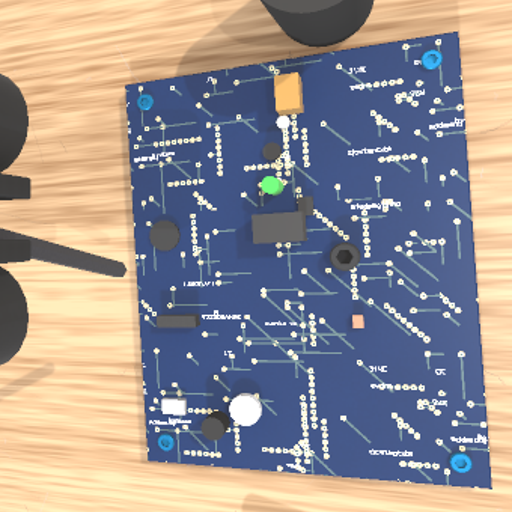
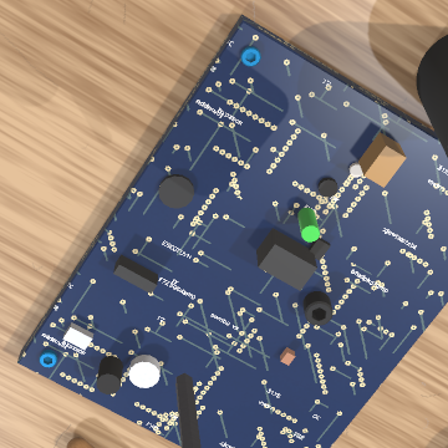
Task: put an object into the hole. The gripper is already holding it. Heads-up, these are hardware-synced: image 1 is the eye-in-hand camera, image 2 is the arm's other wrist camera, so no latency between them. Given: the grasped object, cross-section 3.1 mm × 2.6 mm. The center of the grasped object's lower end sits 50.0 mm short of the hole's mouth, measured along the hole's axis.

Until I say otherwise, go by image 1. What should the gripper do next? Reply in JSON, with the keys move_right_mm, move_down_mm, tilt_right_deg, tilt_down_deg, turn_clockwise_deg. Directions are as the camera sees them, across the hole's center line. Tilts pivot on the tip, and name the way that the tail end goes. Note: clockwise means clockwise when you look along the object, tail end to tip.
{"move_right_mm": 34.9, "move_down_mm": -1.2, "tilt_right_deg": 0, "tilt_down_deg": 8, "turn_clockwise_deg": -4}
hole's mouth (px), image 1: (344, 256)
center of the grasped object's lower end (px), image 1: (119, 270)
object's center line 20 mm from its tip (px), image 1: (75, 258)
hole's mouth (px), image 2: (319, 314)
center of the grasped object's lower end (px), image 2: (183, 380)
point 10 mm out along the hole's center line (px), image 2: (324, 340)
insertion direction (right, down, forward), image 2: [0.00, -0.32, 0.95]
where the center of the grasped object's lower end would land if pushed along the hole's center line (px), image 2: (188, 237)
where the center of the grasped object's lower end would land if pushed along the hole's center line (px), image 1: (189, 259)
